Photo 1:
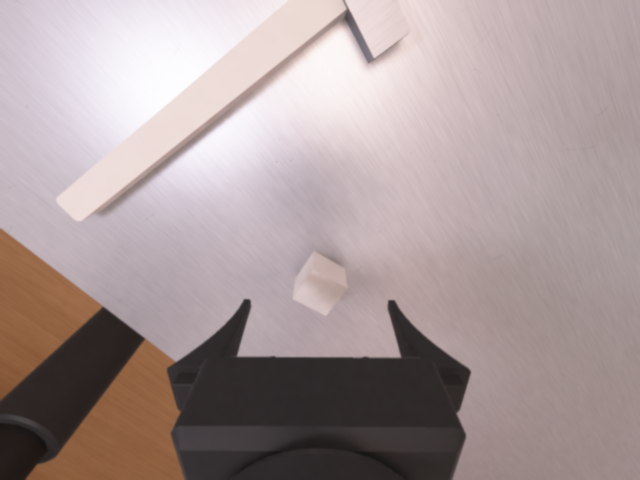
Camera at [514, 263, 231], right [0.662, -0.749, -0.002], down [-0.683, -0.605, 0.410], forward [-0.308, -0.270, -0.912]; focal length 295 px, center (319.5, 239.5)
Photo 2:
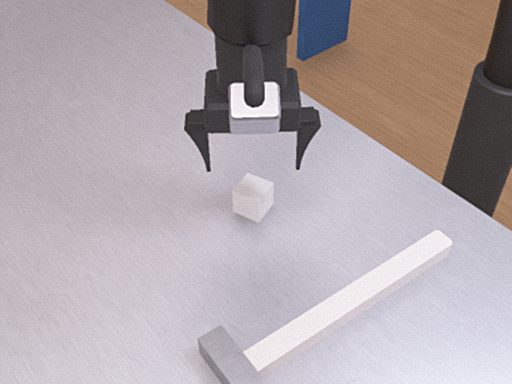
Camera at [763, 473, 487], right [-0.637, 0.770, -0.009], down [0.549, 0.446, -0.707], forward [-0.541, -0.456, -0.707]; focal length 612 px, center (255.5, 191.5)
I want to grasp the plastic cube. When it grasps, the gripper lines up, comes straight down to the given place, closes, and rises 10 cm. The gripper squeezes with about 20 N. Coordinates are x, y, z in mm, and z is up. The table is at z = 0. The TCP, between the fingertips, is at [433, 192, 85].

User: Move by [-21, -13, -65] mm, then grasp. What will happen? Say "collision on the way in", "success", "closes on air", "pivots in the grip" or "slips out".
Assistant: success

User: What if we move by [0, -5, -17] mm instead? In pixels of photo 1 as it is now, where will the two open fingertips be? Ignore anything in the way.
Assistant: [263, 292] and [387, 292]

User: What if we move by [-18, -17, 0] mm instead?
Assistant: [255, 334] and [385, 335]
